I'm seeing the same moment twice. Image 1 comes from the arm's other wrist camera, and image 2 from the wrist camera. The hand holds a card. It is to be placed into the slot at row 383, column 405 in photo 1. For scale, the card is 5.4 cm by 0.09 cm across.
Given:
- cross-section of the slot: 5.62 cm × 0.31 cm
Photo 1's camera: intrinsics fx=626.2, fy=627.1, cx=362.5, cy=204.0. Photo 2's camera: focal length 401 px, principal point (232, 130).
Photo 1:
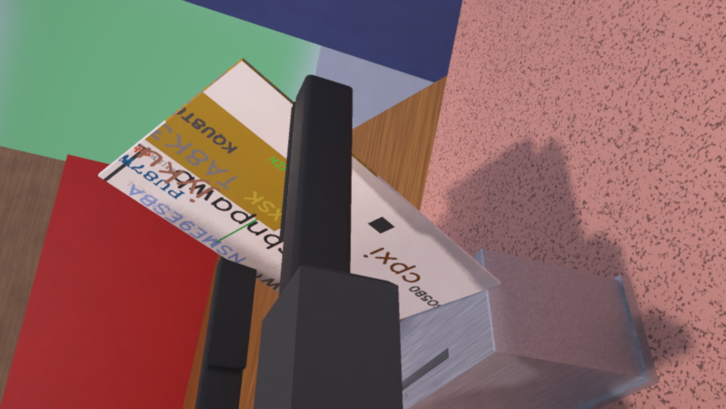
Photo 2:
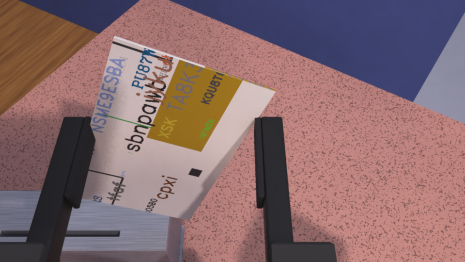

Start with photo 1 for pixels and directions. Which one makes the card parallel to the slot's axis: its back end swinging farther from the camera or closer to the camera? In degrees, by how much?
19 deg farther

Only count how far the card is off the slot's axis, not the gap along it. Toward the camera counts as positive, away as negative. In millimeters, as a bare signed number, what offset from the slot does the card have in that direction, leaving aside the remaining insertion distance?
29.8

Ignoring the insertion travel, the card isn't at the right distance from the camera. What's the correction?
Move it farther from the camera.

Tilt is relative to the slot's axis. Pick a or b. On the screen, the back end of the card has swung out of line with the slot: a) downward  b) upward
b
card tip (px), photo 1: (417, 312)
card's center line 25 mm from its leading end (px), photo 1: (357, 267)
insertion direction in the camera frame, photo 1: [0.92, 0.23, 0.32]
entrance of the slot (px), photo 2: (60, 233)
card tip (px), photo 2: (132, 208)
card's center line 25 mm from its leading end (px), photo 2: (147, 176)
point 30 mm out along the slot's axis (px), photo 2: (34, 206)
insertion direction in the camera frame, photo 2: [0.00, 0.58, 0.82]
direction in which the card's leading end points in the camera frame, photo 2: [-0.41, 0.65, 0.65]
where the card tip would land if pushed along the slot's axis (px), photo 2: (138, 220)
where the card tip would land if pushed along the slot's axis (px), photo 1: (460, 320)

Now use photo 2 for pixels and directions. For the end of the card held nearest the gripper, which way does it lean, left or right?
right
